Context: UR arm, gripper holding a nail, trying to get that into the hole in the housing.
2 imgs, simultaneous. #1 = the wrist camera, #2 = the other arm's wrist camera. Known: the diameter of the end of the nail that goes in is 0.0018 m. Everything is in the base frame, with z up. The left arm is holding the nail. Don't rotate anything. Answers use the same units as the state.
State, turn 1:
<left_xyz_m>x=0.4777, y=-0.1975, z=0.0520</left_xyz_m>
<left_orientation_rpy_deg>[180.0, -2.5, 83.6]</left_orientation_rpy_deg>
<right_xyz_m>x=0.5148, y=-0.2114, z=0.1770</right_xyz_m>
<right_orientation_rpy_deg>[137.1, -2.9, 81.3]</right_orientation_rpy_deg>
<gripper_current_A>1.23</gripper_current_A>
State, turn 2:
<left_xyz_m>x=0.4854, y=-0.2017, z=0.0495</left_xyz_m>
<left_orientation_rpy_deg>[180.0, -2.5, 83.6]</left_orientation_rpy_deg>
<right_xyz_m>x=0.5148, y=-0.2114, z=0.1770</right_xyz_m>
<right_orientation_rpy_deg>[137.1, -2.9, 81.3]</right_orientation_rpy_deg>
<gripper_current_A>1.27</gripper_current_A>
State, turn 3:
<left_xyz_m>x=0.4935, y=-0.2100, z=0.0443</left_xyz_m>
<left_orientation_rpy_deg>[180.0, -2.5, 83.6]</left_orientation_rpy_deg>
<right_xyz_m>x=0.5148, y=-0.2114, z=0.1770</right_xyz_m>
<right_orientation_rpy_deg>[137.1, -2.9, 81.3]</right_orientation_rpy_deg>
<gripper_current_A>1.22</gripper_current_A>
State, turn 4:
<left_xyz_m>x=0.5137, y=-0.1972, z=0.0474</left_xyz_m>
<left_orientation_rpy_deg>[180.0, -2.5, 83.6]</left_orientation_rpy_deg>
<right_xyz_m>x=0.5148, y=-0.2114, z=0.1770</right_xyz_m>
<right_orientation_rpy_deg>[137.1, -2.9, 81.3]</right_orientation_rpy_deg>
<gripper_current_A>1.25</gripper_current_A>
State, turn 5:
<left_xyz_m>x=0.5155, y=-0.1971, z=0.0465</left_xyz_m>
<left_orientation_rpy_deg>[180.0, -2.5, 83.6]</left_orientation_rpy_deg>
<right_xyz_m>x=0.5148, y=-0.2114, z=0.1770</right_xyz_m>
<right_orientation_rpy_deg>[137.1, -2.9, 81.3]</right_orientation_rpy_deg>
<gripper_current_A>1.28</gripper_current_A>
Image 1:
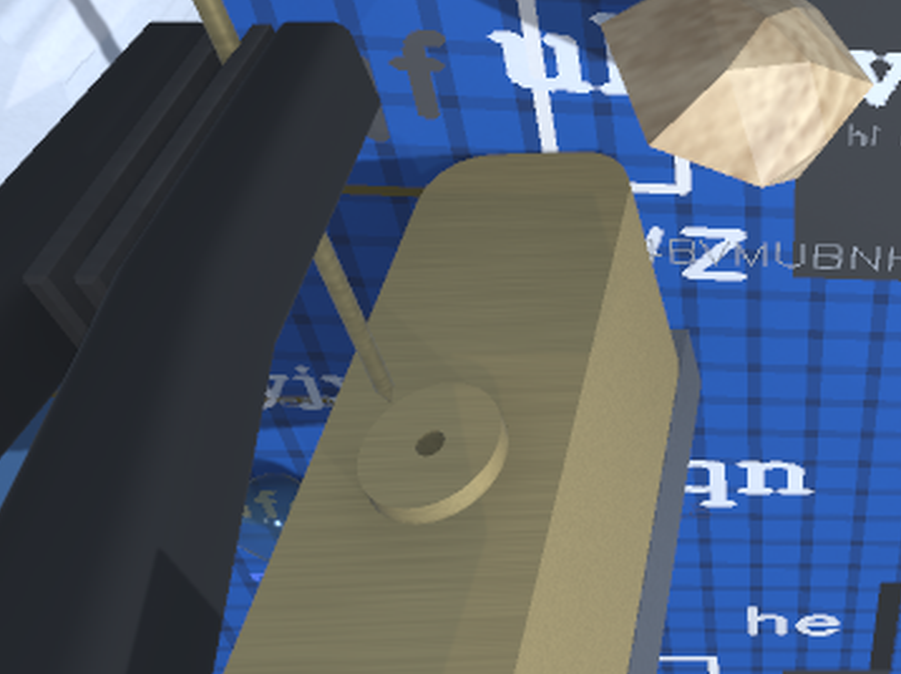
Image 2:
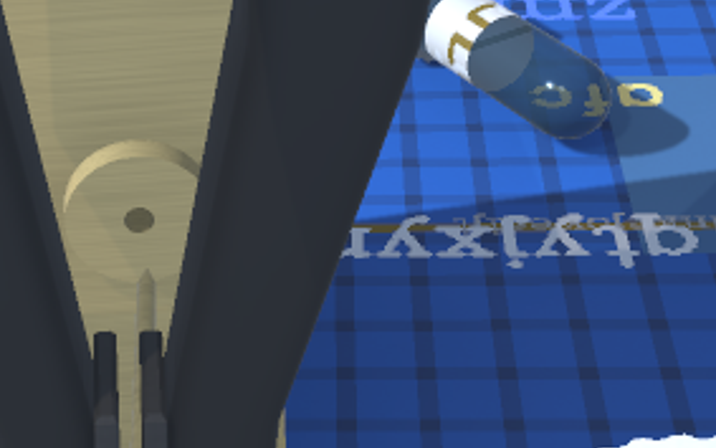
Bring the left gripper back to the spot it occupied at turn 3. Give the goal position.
x=0.4935, y=-0.2100, z=0.0443
